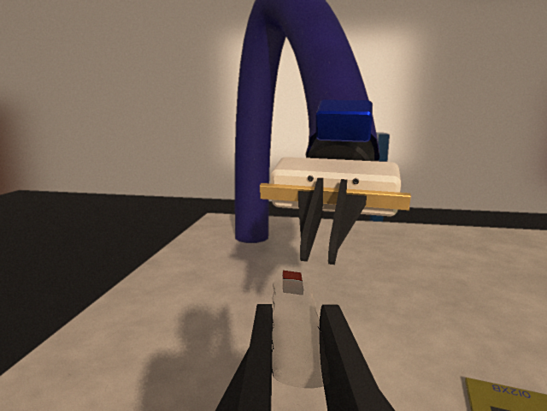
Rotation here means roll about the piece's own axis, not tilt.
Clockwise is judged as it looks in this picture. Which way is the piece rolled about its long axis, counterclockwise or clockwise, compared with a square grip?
Clockwise
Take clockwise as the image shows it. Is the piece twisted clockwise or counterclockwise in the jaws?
Clockwise
